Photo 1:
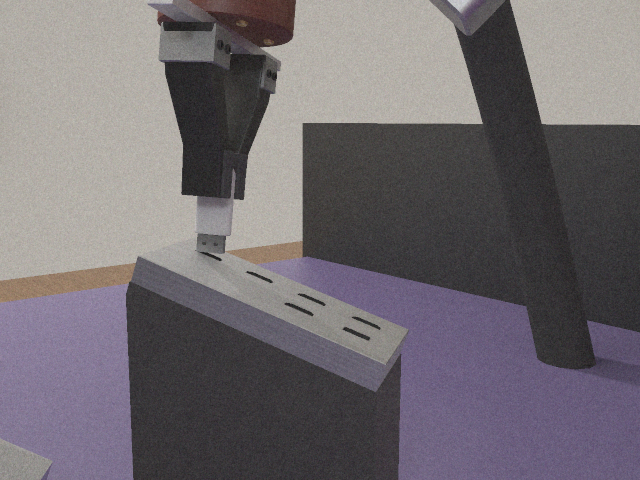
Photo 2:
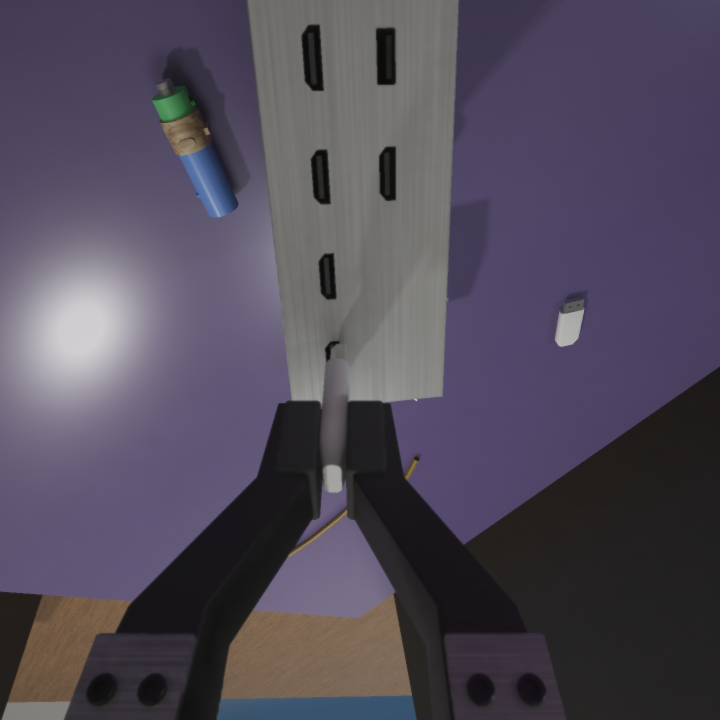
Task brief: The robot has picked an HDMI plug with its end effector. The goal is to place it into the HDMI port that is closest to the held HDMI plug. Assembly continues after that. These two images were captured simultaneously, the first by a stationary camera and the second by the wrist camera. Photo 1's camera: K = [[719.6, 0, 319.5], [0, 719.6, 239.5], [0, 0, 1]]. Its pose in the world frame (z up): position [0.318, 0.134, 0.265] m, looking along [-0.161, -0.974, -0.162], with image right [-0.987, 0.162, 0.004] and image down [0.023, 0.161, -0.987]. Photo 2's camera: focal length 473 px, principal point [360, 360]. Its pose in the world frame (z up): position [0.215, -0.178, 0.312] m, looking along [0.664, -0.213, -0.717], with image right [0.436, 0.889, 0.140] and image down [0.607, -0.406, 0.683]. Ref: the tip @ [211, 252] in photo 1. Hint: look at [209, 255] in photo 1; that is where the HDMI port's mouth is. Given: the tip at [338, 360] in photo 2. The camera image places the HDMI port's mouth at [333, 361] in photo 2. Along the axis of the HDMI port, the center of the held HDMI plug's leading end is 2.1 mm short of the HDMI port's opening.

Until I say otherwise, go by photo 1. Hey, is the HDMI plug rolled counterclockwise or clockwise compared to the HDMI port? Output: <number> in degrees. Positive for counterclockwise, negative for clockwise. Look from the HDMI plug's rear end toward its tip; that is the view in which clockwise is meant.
-1
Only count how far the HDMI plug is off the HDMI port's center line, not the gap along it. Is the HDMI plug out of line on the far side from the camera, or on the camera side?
On the camera side, 2 mm.
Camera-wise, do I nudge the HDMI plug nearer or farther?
farther
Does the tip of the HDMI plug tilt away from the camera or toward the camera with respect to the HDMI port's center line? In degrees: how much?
toward, 14 deg
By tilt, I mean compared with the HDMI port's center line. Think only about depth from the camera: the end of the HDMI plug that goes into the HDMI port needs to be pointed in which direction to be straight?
Away from the camera
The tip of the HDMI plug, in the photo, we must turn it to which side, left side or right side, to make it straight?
left
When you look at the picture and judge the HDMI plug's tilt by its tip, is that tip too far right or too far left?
The tip is too far right.
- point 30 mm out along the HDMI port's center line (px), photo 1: [226, 198]
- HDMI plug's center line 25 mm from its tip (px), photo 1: [215, 201]
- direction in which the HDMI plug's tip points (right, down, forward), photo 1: [-0.08, 1.00, 0.04]
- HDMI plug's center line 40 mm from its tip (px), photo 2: [333, 462]
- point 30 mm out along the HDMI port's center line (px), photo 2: [342, 407]
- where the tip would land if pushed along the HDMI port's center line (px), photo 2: [338, 357]
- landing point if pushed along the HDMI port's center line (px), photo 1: [210, 256]
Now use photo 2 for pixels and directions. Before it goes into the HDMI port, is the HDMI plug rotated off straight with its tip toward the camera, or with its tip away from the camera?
It's rotated with its tip toward the camera.
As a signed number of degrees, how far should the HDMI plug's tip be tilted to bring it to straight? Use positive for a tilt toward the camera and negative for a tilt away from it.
-15°
